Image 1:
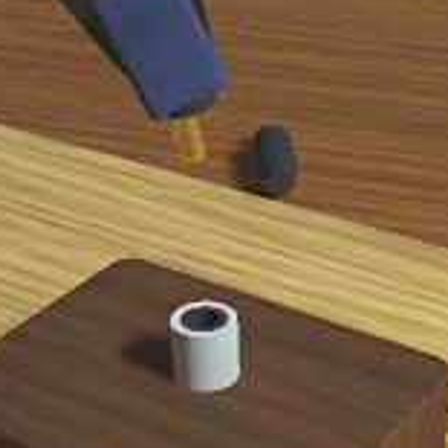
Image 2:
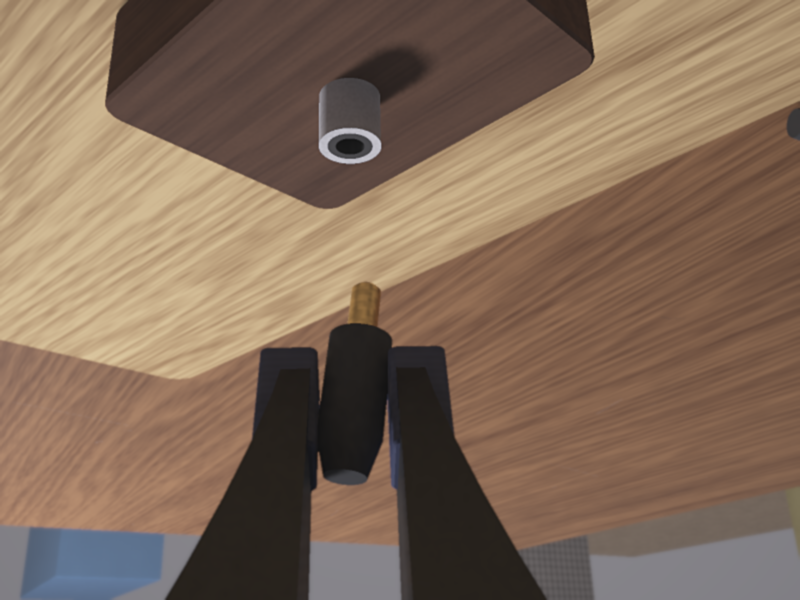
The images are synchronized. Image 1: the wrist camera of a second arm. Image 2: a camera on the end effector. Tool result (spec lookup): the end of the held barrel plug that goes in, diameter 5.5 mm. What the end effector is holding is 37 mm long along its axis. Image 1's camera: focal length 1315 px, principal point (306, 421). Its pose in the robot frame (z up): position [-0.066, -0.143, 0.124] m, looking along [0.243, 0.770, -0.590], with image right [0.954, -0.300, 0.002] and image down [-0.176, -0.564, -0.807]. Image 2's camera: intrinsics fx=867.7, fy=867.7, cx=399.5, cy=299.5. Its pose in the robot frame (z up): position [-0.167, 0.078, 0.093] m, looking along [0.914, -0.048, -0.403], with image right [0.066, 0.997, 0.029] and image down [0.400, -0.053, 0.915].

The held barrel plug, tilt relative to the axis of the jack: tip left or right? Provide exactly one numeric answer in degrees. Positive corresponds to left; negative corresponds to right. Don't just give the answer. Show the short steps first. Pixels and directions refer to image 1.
Tip at (193, 156)
10 mm back along its center line: (184, 105)
If it were straight, that would be at (190, 101)
The difference has a component of 6.8 px left
At about 5.93 px/mm, that's 6.8 / 5.93 = 1.1 mm
Its back end leans asin(1.1 / 10) = 6° that way, so its tip points right
Answer: -6

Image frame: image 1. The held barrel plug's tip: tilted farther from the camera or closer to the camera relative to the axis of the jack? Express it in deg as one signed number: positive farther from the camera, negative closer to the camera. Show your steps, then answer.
If it were straight, the held barrel plug would be seen about 65° from end-on
It's seen about 58° from end-on
Its back end leans 65 - 58 = 7° closer to the camera, so its tip points farther from the camera
Answer: +7

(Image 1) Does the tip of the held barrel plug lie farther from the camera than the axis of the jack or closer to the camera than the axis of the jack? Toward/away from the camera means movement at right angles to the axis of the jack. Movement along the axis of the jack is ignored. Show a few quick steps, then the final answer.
Image 1: tip at (193, 156), jack at (204, 319)
Image 2: tip at (366, 287), jack at (350, 146)
Let g be the gap along the axis, d the offset away from image 1's camera, and s the offset to the right in image 1
s ≈ -0.3 mm
In image 1 it looks 28.0 mm out along the axis: 0.85 g + 0.52 d = 28.0
In image 2 it looks 2.9 mm across the axis (right is positive): 1.0 d - 0.1 s = 2.9
Solving: g = 31.2 mm, d = 2.9 mm
Answer: farther
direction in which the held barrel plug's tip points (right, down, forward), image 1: [0.10, 0.72, 0.69]
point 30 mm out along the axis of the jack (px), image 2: (351, 282)
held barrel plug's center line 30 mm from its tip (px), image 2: (349, 437)
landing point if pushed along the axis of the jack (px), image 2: (364, 146)
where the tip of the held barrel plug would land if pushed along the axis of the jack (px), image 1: (201, 310)

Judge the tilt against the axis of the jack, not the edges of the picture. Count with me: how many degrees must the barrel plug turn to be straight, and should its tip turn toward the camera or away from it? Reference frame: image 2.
7 degrees, toward the camera.

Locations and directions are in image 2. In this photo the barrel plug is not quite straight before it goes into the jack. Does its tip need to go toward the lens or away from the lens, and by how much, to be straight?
Toward the lens, 7°
